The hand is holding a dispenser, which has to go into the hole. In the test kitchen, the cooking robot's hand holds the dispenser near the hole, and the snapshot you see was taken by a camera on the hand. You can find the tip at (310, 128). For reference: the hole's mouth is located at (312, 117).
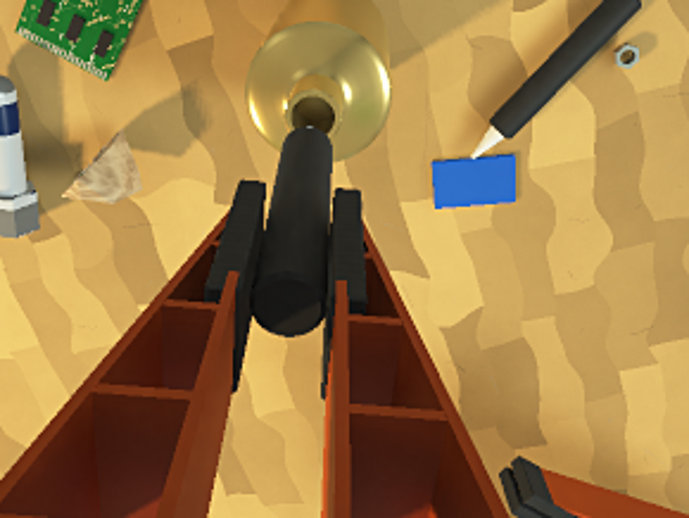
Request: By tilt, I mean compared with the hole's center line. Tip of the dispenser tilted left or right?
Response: Left
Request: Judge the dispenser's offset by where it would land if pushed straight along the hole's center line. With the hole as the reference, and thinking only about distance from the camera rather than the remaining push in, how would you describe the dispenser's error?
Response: Closer to the camera than the target
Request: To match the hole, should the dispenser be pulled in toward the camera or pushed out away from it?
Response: Pushed out
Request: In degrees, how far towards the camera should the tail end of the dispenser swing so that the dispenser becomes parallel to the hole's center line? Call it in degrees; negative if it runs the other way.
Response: -1
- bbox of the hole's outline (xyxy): [290, 96, 334, 138]
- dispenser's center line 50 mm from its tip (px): (301, 199)
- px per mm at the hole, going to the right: 3.1
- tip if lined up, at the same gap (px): (306, 145)
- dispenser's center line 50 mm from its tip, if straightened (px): (293, 200)
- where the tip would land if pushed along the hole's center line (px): (316, 101)
